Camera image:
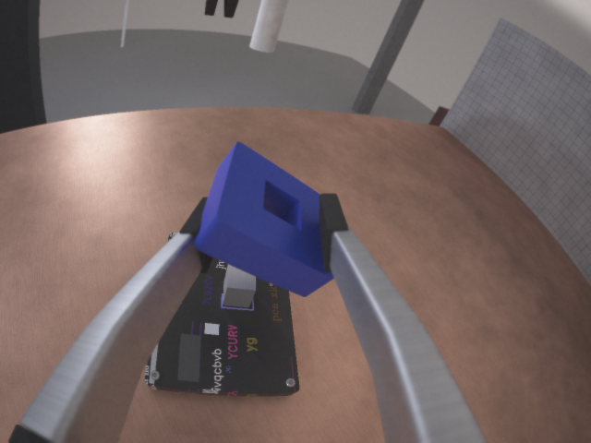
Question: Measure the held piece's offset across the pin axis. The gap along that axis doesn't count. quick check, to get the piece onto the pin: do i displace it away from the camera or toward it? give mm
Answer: away from the camera, 1.4 mm
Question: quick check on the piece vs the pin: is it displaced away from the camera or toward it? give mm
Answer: toward the camera, 1.4 mm
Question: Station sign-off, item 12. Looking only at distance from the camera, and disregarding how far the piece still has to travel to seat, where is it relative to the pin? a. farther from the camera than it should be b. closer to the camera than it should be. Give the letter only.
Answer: b
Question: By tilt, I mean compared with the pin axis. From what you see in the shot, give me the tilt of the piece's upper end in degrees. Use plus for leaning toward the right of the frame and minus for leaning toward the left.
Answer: 21°
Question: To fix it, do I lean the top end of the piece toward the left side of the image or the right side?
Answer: Left side
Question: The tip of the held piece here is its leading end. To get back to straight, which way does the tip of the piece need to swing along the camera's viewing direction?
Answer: Away from the camera
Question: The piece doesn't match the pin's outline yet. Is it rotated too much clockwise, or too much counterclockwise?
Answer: It's rotated too much clockwise.
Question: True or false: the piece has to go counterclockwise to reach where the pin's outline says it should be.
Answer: True.
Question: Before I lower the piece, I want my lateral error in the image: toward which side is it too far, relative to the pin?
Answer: The right.
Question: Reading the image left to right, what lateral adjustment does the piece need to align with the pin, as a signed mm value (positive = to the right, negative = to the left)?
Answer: -0.9 mm
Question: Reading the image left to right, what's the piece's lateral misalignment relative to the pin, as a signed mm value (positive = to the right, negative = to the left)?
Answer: +0.9 mm
